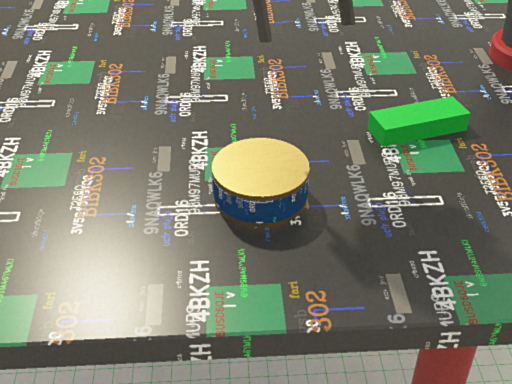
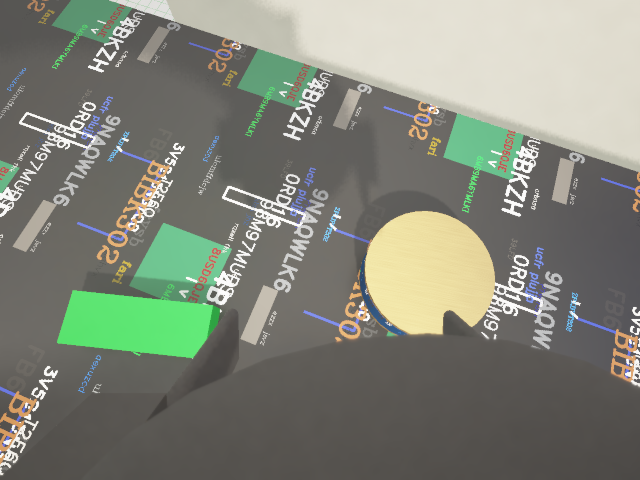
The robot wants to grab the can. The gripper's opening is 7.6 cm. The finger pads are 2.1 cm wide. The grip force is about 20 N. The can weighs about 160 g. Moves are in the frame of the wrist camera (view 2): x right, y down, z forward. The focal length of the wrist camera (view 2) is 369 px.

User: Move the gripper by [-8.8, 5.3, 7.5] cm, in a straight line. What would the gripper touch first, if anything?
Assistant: Nothing
